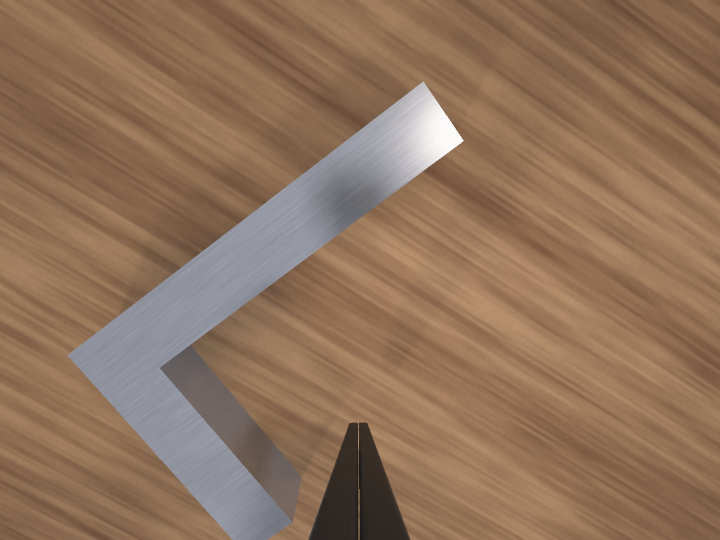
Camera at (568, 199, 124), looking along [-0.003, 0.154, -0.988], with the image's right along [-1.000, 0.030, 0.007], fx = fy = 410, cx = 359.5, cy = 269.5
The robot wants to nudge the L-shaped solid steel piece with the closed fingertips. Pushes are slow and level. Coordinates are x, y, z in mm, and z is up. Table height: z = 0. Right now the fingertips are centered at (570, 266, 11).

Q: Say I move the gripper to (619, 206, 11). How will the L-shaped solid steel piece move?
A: It slides along with almost no turn.
